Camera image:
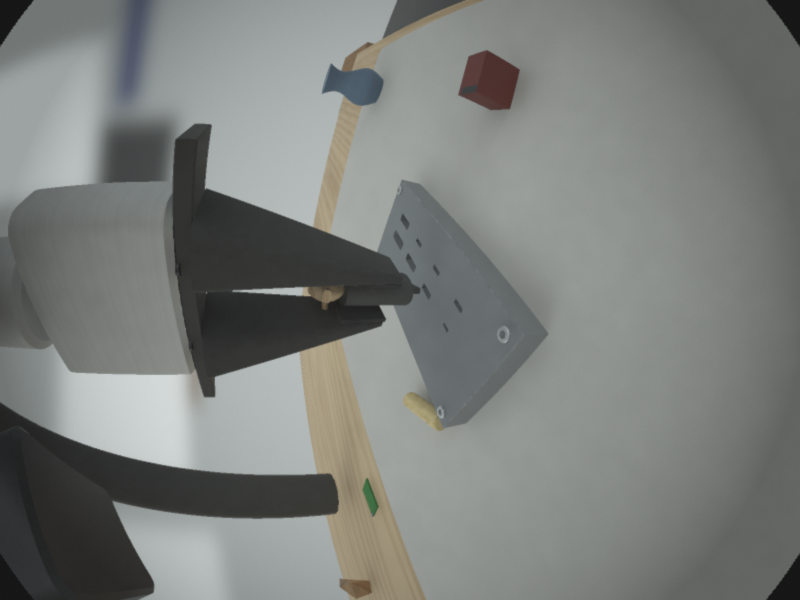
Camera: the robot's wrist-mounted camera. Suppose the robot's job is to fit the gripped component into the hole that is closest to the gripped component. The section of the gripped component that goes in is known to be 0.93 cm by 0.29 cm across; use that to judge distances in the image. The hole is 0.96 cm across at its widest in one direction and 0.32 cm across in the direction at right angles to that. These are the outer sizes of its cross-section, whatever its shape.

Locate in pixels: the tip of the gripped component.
(416, 288)
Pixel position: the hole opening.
(426, 291)
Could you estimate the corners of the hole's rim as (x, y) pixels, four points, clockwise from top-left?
(423, 282), (431, 295), (428, 300), (421, 287)
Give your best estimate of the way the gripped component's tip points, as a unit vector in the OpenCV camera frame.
[0.92, 0.00, 0.40]
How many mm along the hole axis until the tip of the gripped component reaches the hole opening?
6.8 mm
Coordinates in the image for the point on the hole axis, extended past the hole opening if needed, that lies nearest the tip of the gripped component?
(413, 290)
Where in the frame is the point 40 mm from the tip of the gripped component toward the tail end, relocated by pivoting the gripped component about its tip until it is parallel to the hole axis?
(327, 282)
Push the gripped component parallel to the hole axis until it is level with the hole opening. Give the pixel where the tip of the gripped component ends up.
(429, 289)
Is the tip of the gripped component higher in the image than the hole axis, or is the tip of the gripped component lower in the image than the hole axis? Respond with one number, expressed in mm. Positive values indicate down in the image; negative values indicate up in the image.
-0.8
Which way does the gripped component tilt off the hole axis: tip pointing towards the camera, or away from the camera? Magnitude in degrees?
towards, 2 deg
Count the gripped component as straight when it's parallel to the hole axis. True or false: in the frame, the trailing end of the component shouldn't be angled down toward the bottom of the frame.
True
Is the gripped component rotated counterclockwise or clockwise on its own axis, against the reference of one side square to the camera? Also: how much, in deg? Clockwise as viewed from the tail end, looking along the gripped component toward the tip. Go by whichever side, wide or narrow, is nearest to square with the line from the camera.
clockwise, 12 deg
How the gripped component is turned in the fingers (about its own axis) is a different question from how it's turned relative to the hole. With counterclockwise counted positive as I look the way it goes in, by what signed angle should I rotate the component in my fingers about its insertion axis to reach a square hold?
-27°
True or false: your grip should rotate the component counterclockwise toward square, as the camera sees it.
False
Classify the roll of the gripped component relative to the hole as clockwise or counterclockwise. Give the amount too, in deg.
counterclockwise, 27 deg
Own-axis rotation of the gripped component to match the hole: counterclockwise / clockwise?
clockwise
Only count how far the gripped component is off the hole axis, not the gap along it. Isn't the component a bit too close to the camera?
Yes
